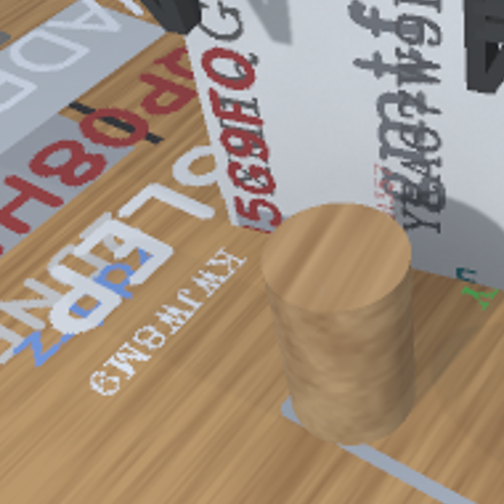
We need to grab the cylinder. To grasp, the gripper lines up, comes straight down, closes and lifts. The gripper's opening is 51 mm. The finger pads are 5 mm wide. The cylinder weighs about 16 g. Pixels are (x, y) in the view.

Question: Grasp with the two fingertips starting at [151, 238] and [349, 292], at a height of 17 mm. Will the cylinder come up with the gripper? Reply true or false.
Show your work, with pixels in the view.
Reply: Way in: a finger hits the cylinder at [354, 204].
Answer: false
